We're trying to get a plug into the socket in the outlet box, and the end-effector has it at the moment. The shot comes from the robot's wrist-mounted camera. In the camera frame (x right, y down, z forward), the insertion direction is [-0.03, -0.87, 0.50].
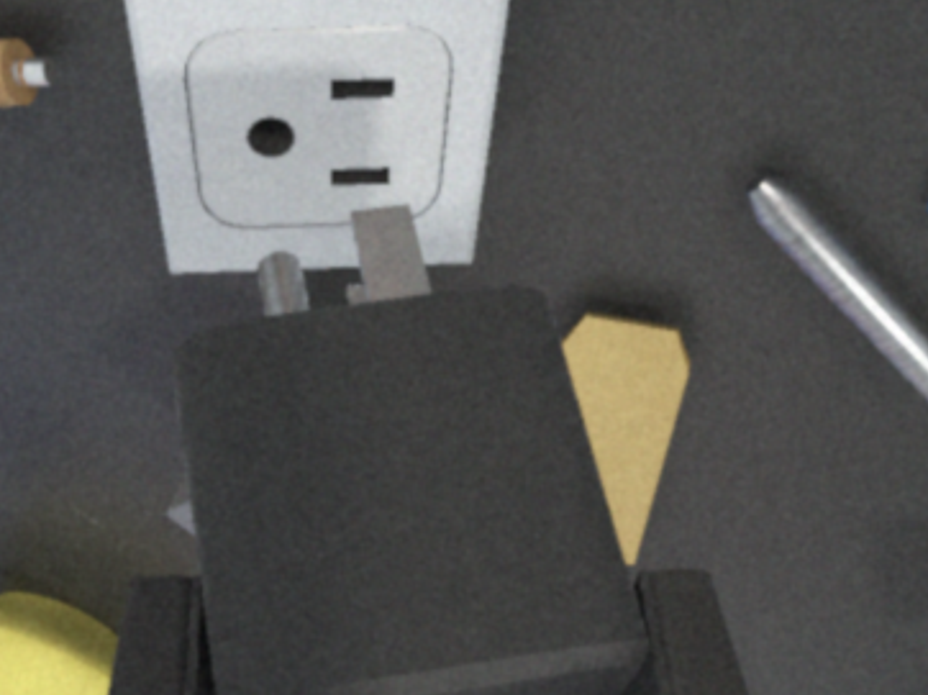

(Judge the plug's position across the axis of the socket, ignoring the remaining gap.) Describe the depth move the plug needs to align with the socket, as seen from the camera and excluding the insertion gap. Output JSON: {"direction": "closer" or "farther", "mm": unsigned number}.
{"direction": "farther", "mm": 2}
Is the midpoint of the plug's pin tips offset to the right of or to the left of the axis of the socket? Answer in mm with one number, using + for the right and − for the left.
1
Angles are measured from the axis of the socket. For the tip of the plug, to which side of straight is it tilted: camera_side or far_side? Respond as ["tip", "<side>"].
["tip", "camera_side"]
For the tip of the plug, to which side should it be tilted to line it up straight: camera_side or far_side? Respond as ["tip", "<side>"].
["tip", "far_side"]
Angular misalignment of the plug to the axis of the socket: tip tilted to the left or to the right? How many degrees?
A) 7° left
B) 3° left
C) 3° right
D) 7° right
A
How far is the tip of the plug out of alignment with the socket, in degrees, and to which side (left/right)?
7 degrees, left
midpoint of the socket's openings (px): [319, 135]
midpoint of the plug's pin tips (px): [330, 255]
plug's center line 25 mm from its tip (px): [371, 451]
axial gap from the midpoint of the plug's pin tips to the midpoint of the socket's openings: 22 mm
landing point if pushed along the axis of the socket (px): [323, 119]
